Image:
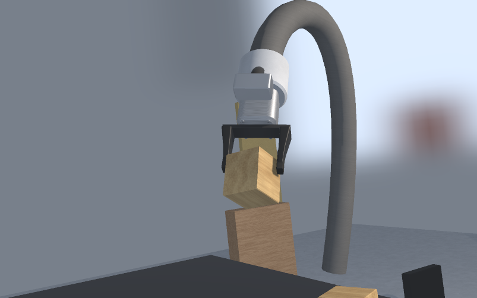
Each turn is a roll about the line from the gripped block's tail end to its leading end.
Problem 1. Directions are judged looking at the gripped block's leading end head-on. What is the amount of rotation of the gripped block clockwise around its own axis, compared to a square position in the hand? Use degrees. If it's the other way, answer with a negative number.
-27.0
